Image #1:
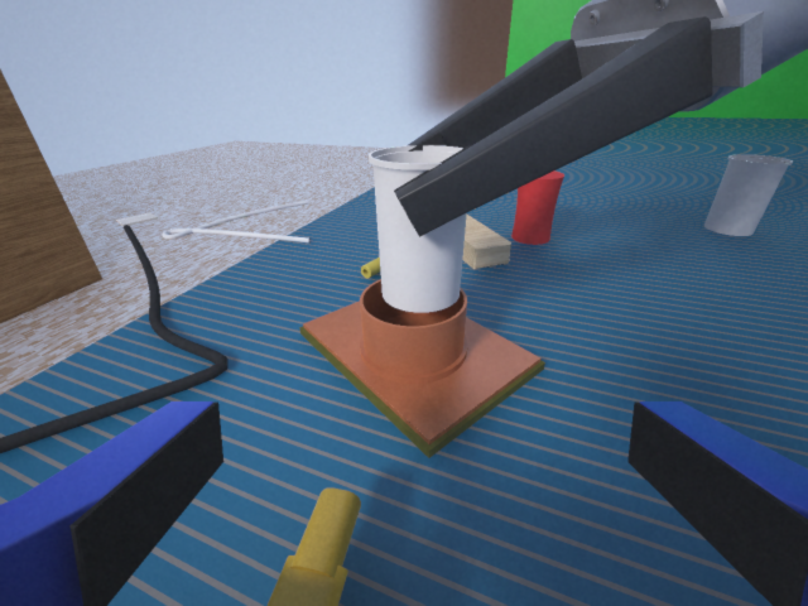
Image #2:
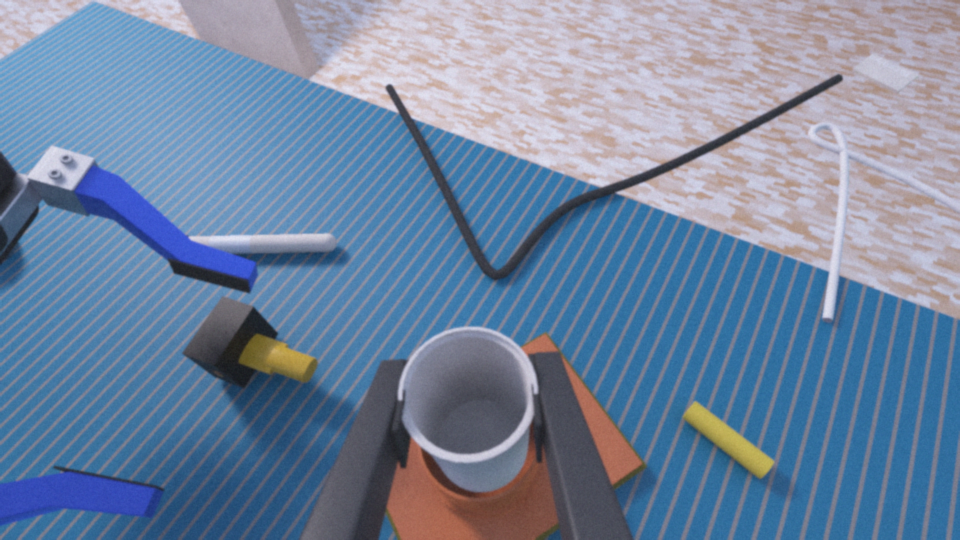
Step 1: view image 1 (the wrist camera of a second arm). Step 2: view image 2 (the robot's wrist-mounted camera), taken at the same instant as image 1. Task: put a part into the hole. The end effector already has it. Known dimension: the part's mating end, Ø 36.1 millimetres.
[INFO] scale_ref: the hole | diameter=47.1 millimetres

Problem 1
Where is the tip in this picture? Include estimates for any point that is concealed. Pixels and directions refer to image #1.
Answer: (420, 291)
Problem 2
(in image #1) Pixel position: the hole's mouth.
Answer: (413, 297)
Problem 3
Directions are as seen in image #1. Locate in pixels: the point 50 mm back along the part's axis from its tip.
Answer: (421, 182)
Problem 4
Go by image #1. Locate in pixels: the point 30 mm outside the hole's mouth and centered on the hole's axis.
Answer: (413, 236)
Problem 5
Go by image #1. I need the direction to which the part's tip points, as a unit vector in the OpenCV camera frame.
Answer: [0.02, 0.86, 0.51]
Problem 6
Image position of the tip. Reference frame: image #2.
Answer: (481, 442)
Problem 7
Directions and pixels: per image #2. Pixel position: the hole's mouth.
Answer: (478, 434)
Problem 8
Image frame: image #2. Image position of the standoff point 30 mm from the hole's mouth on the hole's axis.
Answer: (471, 411)
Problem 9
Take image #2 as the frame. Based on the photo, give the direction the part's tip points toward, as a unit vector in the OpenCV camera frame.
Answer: [0.07, 0.54, 0.84]
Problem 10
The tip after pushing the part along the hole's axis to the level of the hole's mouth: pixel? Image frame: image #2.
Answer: (482, 444)
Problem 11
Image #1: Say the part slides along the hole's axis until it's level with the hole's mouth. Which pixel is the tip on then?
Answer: (420, 295)
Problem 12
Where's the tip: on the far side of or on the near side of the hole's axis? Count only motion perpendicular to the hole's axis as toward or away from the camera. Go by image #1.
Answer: far side
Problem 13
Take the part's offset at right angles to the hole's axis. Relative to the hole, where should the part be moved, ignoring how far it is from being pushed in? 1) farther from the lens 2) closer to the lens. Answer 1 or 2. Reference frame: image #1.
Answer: 2
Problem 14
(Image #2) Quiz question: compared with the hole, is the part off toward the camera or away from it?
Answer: Toward it
